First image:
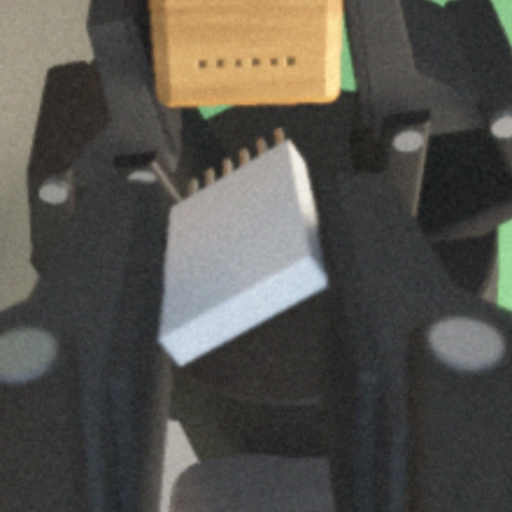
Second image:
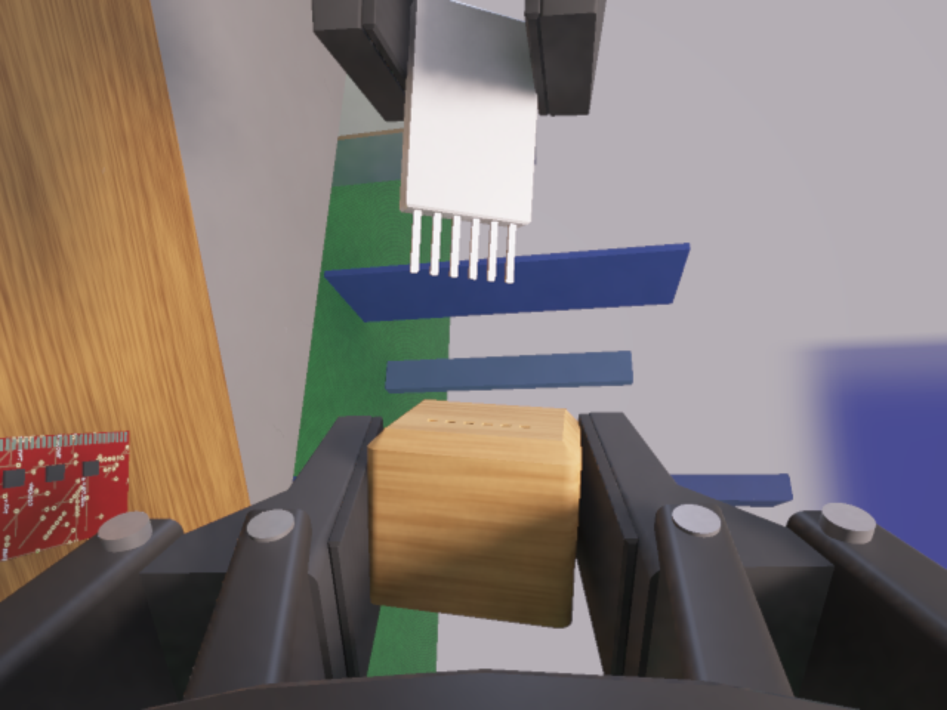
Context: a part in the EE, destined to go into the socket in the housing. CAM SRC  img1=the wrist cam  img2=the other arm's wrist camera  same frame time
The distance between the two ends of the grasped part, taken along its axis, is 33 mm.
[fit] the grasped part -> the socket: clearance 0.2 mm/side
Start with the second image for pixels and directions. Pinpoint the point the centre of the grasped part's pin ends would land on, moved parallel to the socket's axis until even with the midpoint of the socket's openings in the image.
[459, 428]
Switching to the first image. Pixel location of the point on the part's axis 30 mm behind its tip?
[242, 295]
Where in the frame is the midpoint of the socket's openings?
[246, 62]
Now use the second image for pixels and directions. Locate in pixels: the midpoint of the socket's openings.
[478, 423]
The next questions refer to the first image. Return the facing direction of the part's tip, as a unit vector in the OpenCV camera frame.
[-0.01, -0.35, 0.94]
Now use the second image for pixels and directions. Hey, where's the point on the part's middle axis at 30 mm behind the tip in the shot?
[475, 37]
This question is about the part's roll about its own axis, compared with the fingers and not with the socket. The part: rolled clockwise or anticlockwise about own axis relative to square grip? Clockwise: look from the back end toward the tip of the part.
Anticlockwise
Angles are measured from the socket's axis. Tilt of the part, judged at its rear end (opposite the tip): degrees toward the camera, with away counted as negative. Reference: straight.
-6.7°
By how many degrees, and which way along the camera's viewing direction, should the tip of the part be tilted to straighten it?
6.7° away from the camera
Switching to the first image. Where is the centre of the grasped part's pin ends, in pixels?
[235, 156]
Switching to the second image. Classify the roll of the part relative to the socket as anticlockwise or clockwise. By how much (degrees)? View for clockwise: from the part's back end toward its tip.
Anticlockwise, 31.2°
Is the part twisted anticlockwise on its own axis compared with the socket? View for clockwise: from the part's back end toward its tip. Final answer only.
Yes
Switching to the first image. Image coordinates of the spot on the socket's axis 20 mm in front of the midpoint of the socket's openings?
[250, 135]
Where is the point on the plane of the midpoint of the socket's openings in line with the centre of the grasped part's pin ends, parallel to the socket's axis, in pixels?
[233, 84]
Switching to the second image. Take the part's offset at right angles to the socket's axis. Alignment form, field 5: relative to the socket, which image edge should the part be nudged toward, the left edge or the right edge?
Right edge
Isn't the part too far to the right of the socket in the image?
No
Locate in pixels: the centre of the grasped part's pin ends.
[462, 277]
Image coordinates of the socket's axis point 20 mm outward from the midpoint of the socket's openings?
[482, 274]
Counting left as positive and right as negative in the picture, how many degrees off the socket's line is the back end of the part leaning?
-1.7°
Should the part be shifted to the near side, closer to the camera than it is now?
No
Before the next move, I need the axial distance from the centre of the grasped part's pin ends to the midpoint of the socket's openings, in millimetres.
19.4 mm
